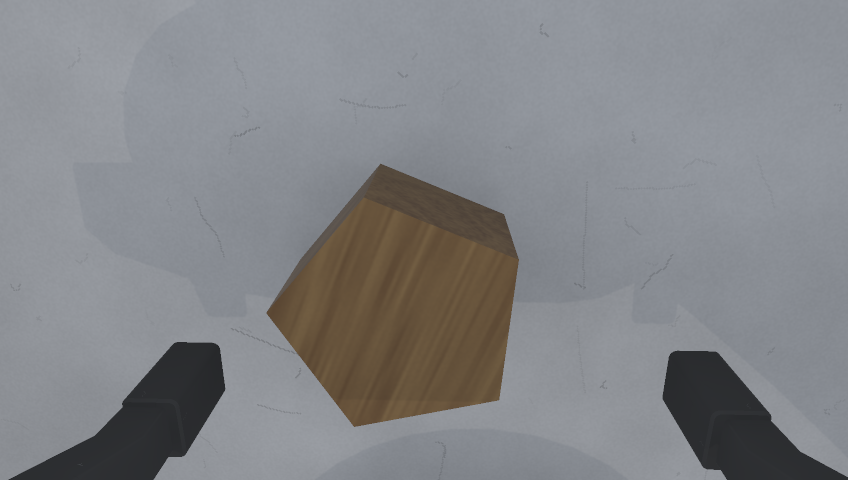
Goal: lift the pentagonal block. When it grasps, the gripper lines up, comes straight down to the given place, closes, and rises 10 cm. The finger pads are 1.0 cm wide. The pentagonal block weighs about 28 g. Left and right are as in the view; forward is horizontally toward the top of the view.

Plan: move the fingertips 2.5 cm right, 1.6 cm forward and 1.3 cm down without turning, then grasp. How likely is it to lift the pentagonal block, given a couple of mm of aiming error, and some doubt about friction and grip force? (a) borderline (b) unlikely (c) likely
b

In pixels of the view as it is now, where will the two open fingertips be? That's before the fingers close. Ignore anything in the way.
[344, 278] and [767, 284]
